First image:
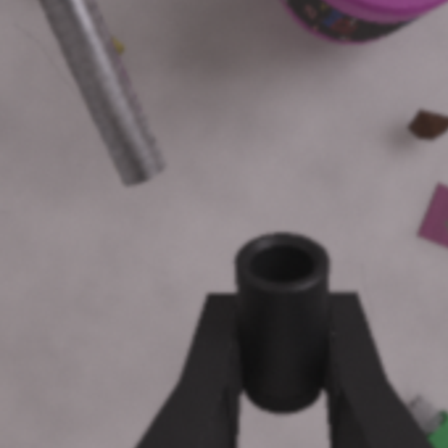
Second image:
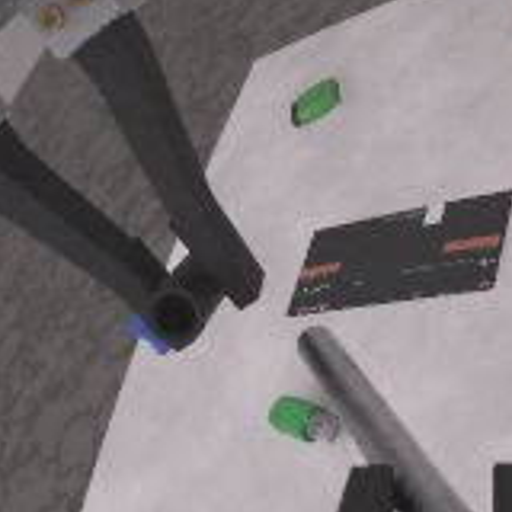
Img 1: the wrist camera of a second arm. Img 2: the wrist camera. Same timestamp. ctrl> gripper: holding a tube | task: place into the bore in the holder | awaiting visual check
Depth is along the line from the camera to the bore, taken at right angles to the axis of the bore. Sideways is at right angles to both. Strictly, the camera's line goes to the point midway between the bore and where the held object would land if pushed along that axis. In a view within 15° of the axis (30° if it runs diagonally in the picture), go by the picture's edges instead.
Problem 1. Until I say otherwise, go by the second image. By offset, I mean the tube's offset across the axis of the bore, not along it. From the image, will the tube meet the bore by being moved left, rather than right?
Yes
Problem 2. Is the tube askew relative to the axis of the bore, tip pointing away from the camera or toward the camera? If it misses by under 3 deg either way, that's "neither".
away
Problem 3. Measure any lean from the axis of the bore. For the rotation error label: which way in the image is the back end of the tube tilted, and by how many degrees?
Right, 15°
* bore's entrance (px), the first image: [282, 258]
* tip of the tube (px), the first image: [144, 174]
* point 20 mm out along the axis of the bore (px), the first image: [281, 131]
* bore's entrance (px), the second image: [173, 317]
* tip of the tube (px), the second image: [316, 344]
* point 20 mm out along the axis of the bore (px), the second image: [144, 356]
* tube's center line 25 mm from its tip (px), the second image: [346, 387]
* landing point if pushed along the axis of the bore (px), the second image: [317, 341]
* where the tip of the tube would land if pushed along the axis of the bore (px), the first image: [145, 182]
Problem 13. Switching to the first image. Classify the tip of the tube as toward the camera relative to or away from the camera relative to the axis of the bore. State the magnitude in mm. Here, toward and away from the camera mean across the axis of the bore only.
away, 24.3 mm
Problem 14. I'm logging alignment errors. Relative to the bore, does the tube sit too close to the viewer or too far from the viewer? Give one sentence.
It sits too far from the viewer.
